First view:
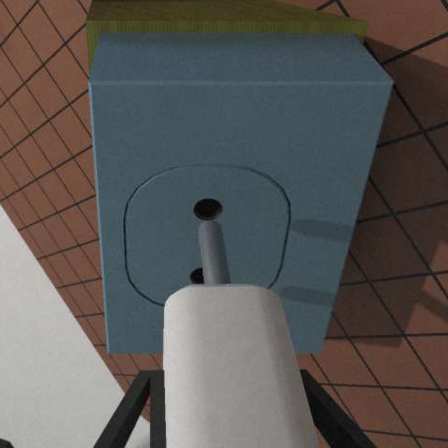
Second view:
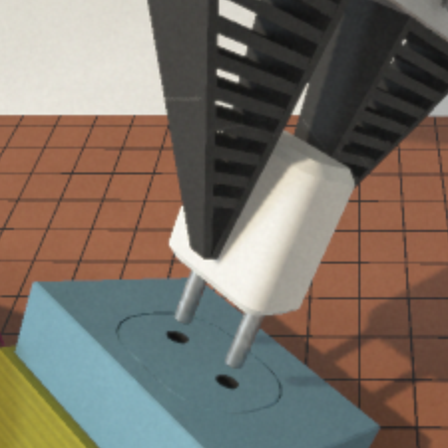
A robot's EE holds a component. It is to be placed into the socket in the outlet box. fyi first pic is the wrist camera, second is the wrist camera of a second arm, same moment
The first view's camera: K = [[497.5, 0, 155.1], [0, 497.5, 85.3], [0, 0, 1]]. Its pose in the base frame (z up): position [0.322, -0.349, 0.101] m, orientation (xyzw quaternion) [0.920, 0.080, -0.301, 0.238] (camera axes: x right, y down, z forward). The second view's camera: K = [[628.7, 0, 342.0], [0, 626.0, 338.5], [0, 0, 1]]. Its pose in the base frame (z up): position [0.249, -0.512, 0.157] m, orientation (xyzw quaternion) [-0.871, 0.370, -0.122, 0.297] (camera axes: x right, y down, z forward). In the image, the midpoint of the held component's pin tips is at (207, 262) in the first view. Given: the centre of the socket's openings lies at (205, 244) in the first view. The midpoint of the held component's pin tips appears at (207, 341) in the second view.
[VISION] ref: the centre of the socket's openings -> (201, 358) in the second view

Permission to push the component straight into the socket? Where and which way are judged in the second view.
Yes. It's lined up and straight, so guide it straight in.
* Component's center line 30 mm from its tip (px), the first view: (227, 430)
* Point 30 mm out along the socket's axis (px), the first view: (223, 396)
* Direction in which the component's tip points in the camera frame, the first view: [-0.01, -0.49, 0.87]
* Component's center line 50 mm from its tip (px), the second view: (287, 140)
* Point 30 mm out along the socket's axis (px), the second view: (245, 247)
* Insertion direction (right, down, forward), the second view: [-0.41, 0.83, 0.38]
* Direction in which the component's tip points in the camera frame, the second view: [-0.41, 0.83, 0.38]
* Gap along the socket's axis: 4.8 mm
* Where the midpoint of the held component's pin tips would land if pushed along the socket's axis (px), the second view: (200, 358)
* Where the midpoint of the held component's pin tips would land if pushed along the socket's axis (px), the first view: (204, 244)
